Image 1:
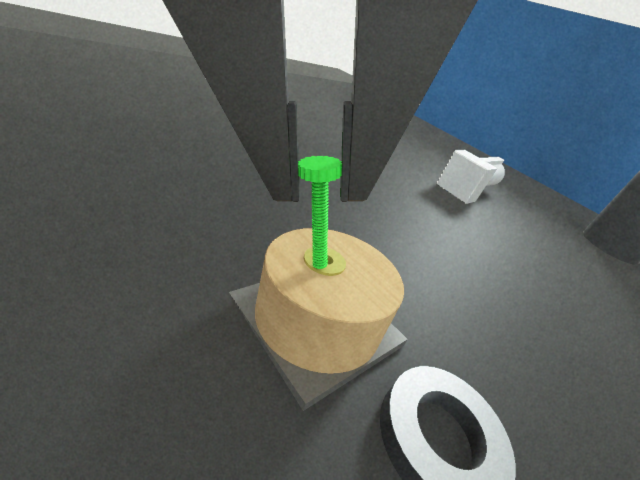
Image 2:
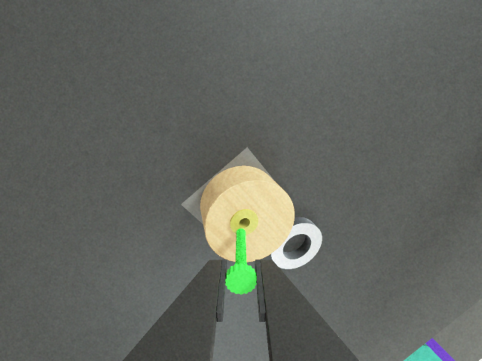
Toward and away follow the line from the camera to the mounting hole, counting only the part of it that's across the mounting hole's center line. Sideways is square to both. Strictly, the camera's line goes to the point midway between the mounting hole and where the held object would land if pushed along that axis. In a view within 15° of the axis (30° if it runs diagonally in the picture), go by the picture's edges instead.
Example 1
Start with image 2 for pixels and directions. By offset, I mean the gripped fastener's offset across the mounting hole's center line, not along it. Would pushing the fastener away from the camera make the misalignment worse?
Yes

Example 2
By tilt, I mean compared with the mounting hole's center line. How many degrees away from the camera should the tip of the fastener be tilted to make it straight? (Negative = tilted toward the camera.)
-6°

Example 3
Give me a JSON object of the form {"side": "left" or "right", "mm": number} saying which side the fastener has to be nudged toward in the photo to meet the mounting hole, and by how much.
{"side": "right", "mm": 4.4}

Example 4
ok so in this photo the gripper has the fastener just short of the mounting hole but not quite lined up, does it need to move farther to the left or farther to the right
farther to the right

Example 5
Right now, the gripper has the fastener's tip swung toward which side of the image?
Right

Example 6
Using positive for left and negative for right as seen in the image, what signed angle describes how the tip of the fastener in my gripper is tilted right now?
-13°
